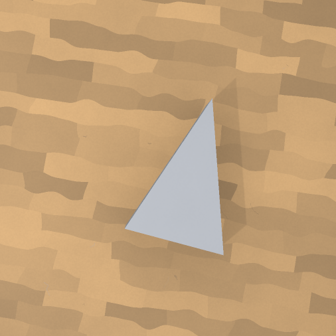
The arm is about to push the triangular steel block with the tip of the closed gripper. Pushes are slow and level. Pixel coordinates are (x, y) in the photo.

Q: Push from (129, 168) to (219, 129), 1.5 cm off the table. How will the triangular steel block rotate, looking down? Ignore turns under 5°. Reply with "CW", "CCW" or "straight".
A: CW
